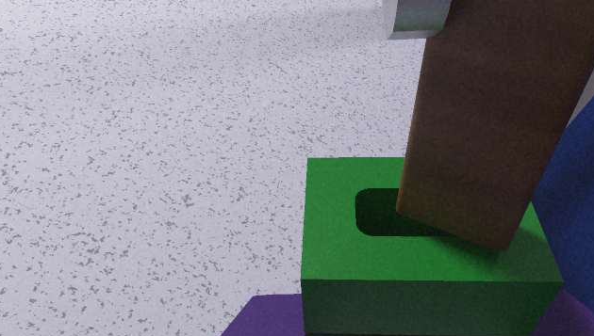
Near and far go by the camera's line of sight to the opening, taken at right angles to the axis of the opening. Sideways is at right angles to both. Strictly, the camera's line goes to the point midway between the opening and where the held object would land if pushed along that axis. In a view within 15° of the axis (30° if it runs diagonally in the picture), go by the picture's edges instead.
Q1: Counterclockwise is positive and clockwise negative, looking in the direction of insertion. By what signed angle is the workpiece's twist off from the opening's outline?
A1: -28°

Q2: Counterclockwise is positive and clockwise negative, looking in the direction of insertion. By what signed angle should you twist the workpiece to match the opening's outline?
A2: +28°

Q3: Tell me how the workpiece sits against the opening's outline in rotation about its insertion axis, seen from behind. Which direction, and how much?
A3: Clockwise, 28 degrees

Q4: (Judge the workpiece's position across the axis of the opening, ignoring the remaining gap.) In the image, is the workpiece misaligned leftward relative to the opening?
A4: No

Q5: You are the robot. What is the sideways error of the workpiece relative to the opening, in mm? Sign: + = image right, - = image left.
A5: +4.6 mm

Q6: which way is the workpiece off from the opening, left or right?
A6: right
